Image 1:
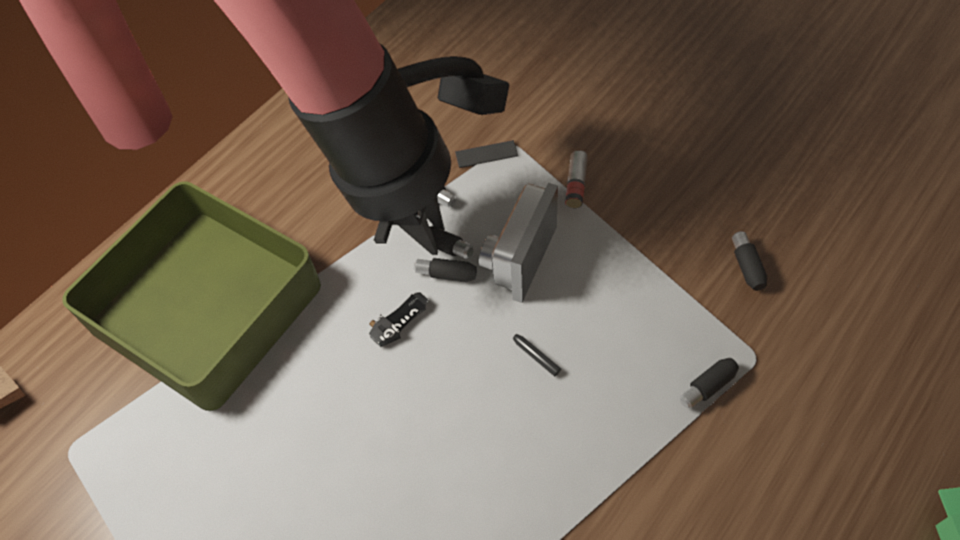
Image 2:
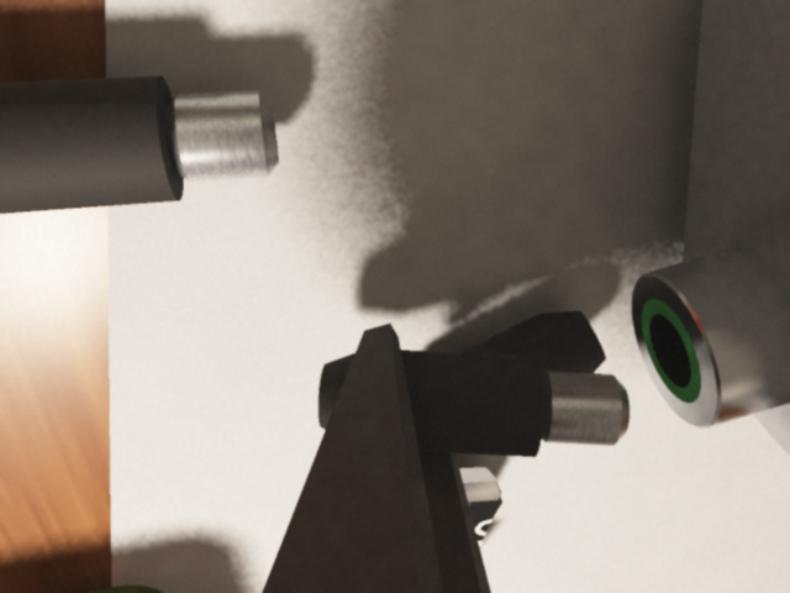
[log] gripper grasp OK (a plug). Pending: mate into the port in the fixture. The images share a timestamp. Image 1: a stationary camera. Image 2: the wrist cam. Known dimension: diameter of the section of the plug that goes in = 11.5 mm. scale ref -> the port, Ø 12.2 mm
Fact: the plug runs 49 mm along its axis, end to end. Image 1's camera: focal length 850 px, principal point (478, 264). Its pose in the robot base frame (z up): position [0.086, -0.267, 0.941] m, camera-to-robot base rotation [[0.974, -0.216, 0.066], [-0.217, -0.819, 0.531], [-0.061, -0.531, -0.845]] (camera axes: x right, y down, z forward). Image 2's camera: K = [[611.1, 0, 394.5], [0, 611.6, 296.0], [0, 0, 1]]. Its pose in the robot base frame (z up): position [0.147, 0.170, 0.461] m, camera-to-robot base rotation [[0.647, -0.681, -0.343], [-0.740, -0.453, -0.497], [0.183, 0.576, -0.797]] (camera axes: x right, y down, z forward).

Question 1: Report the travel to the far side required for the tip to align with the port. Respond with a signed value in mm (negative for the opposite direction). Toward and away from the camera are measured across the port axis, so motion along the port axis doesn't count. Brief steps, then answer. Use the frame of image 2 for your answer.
Image 2: tip at (621, 410), port at (669, 350)
Image 1: tip at (470, 252), port at (485, 249)
Let g be the gap along the axis, d the offset away from image 2's camera, and s the offset downward in image 2
s ≈ 6.7 mm
In image 2 it looks 10.0 mm out along the axis: 0.93 g + 0.38 d - 0.01 s = 10.0
In image 1 it looks 5.2 mm across the axis (down is positive): 0.99 d + 0.15 s = 5.2
Solving: g = 9.1 mm, d = 4.2 mm
Answer: -4.2
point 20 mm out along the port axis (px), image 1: (461, 242)
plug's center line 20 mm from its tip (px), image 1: (450, 244)
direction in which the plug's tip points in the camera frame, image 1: [0.76, 0.32, -0.56]
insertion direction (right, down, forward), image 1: [0.92, 0.30, -0.26]
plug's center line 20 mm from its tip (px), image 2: (497, 403)
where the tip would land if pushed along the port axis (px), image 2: (675, 393)
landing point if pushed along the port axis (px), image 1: (481, 255)
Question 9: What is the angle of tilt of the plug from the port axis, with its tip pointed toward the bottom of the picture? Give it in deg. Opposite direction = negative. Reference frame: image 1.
4
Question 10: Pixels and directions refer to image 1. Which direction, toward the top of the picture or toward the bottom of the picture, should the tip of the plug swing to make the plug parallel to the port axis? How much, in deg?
4° up
